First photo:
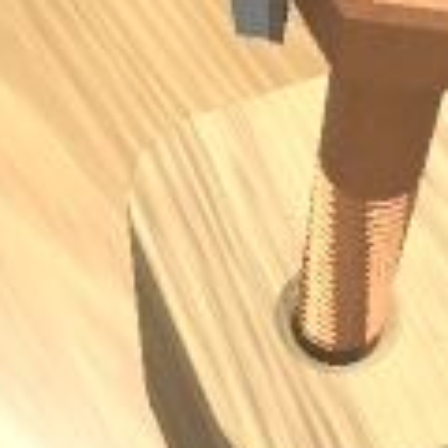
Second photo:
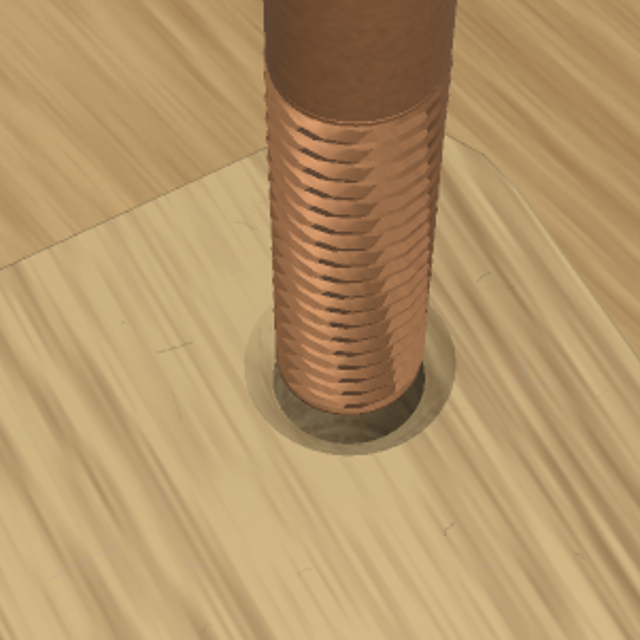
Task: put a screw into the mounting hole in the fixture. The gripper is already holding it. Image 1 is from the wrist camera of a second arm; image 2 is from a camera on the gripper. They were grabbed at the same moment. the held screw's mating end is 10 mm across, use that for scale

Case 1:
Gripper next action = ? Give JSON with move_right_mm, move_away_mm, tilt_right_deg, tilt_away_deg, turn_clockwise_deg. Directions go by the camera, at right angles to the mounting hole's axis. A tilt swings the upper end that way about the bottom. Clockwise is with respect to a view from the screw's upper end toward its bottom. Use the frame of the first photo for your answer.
{"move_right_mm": -0.1, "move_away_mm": 0.0, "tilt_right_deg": -1, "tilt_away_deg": 0, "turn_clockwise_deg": 0}
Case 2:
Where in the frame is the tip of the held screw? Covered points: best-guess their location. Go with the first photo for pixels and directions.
(339, 312)
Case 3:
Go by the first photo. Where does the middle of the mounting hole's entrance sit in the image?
(338, 316)
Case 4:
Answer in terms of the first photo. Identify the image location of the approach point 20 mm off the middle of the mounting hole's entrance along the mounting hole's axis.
(356, 221)
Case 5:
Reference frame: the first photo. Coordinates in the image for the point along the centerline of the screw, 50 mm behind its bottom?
(400, 12)
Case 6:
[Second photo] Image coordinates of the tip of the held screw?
(348, 354)
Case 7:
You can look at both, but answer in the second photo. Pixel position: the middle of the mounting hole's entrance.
(349, 362)
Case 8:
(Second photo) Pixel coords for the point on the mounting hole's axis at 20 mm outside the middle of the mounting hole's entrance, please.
(358, 180)
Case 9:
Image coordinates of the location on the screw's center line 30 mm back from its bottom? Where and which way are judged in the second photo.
(358, 51)
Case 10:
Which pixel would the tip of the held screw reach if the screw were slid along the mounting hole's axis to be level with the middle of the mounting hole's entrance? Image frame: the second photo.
(348, 362)
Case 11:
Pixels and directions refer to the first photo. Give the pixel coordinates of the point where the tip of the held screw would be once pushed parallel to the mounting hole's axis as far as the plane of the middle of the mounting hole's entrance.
(339, 316)
